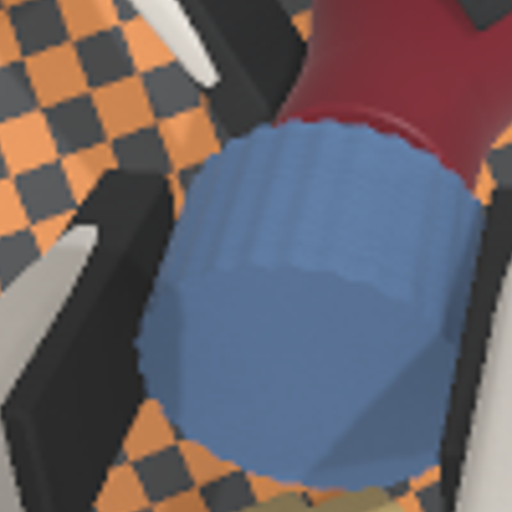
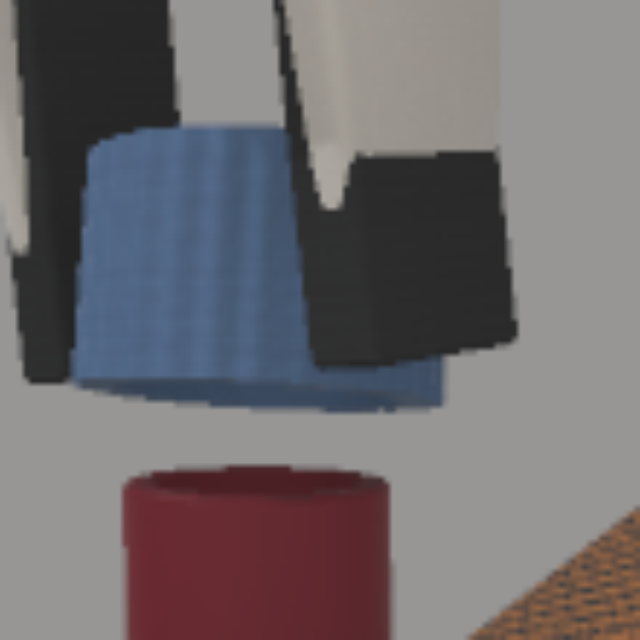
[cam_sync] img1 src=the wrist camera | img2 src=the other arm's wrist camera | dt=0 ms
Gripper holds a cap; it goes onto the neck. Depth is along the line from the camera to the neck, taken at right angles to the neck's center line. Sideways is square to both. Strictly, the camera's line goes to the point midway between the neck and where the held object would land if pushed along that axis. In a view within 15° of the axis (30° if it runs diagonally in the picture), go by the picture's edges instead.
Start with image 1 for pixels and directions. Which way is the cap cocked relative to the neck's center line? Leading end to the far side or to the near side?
near side

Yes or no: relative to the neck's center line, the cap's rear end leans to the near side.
no

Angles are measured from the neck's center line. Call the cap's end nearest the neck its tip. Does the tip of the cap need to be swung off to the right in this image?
Yes.

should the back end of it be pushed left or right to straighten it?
left
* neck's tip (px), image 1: [356, 200]
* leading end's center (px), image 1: [338, 240]
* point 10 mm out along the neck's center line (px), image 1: [326, 266]
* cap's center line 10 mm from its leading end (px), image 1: [318, 326]
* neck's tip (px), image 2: [256, 480]
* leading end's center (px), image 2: [257, 396]
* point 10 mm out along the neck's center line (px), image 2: [255, 339]
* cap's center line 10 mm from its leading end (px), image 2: [265, 256]
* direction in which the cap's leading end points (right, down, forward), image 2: [-0.03, 0.98, -0.18]
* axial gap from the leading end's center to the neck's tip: 6.0 mm
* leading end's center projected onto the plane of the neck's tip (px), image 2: [258, 480]
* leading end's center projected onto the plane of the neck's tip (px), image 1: [356, 201]

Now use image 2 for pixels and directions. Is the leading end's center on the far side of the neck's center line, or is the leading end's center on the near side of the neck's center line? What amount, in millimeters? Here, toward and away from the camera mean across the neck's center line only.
0.1 mm to the far side
